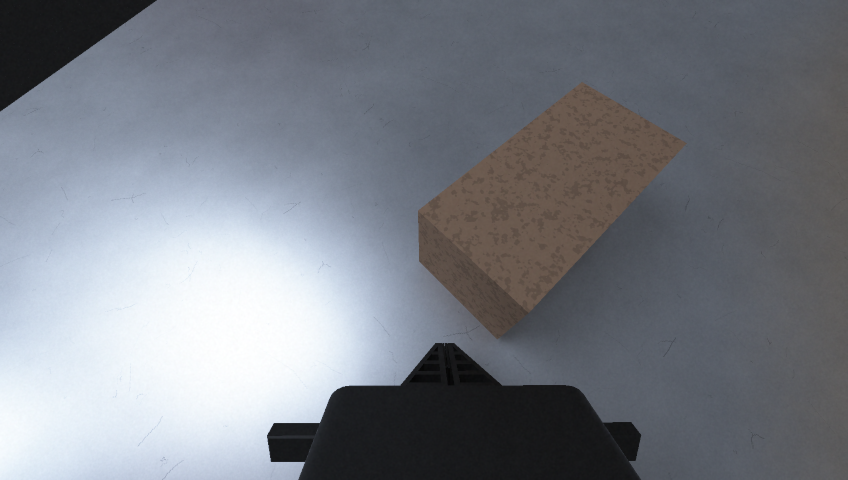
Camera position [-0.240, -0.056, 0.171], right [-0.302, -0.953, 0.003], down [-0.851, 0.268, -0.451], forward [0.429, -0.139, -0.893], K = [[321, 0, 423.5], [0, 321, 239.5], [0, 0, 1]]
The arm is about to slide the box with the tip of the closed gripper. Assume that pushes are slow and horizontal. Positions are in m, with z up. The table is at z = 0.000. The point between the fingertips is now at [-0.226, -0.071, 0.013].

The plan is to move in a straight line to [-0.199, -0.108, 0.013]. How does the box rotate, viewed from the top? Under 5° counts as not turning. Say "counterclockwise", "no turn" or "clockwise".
no turn

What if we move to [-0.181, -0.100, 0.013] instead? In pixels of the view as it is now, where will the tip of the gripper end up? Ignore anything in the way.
[468, 256]

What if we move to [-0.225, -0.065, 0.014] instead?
[430, 360]
